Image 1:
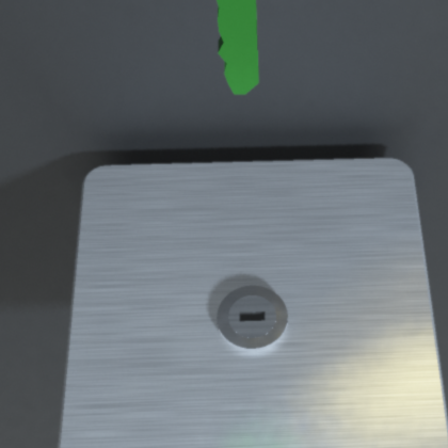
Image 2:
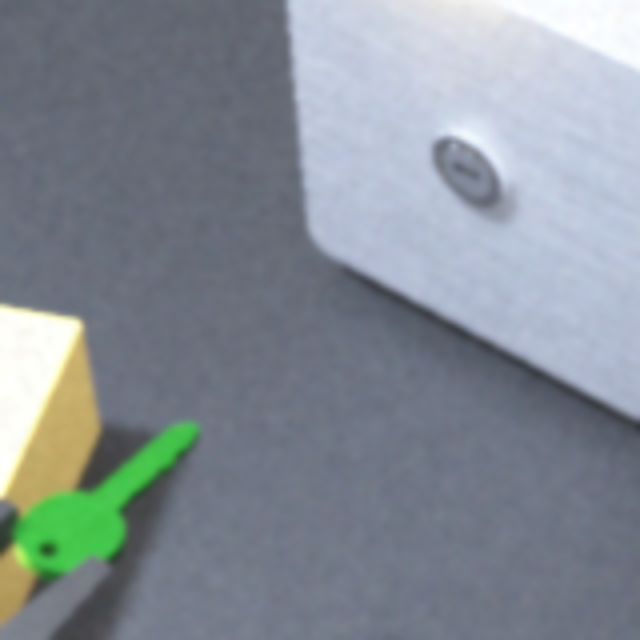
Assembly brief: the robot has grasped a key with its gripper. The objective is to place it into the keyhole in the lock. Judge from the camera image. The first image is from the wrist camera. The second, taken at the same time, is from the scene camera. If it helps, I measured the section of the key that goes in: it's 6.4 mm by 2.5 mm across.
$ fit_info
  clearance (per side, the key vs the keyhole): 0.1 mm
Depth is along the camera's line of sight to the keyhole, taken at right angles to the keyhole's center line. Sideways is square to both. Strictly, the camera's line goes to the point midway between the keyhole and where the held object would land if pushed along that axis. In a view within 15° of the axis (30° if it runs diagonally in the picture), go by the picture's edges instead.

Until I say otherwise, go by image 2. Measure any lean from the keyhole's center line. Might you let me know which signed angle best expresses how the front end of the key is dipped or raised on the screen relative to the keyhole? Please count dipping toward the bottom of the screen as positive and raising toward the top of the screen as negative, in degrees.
+2.6°

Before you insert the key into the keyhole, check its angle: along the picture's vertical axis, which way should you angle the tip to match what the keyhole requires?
Up

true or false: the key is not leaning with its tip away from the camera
false
